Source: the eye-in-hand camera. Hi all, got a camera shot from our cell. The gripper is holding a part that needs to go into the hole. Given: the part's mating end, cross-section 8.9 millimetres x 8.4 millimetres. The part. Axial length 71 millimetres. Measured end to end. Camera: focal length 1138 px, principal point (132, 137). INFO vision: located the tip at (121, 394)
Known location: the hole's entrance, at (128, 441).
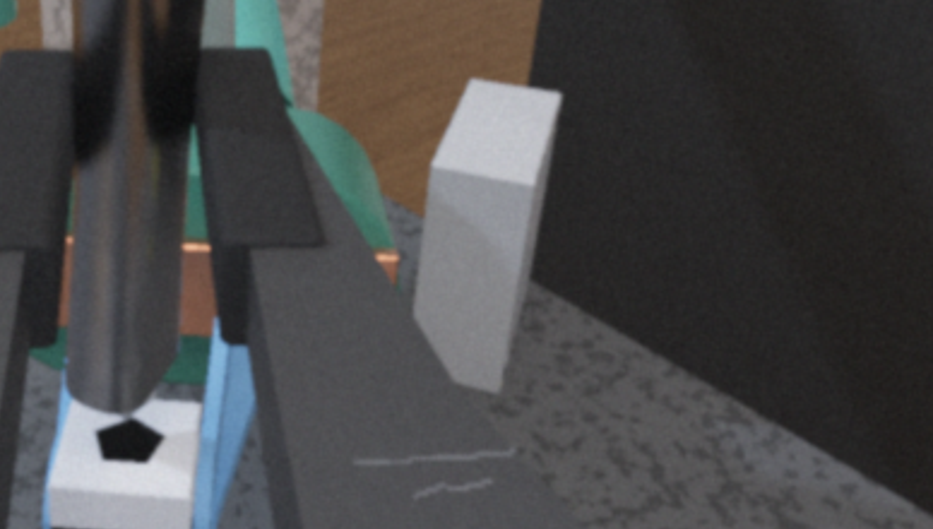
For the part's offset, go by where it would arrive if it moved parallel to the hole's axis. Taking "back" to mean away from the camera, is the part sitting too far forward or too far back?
too far back

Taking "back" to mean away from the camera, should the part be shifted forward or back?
forward

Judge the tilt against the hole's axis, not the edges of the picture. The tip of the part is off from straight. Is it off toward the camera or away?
away

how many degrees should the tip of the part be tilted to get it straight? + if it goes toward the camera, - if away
+9°

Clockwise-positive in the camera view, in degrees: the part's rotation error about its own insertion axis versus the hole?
19°

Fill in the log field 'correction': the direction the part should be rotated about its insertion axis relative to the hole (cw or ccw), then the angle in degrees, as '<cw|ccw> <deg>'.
ccw 19

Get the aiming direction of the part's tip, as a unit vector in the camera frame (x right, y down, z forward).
[-0.04, 0.83, 0.56]

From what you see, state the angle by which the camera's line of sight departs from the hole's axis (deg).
50°

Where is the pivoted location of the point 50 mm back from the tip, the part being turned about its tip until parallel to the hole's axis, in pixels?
(115, 52)
